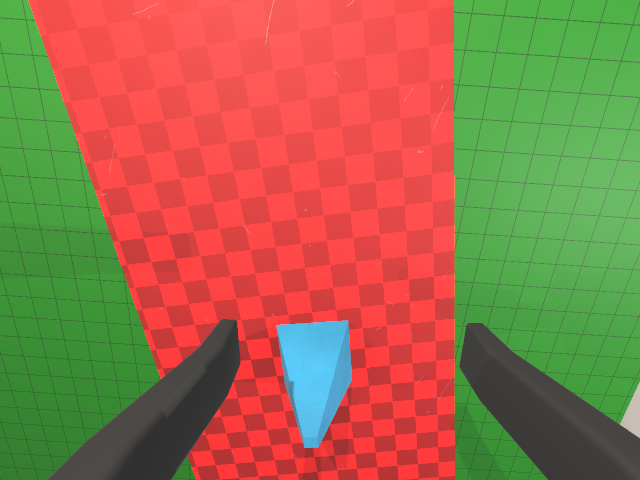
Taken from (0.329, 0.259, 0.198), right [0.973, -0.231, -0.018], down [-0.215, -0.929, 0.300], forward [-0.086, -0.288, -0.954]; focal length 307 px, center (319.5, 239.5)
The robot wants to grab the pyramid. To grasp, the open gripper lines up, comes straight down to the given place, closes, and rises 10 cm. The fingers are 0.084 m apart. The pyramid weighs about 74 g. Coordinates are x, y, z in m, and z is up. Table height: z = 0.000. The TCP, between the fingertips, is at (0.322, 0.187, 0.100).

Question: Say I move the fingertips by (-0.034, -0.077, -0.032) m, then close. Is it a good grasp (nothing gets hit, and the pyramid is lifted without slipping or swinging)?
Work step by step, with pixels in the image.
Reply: Open fingertips: (238, 433) and (388, 436)
Their height above the table: 0.068 m
Way in: clear.
The fingers overlap it by 0.006 m from their tips.
Width at the pads: 0.011 m
Once gripped, the pads press on it about 15° from head-on.
Weight: about 74 g
Center of mass: (314, 372), 0.000 m horizontally from the middle of where it's gripped
The pads can hold that.
Answer: Yes.
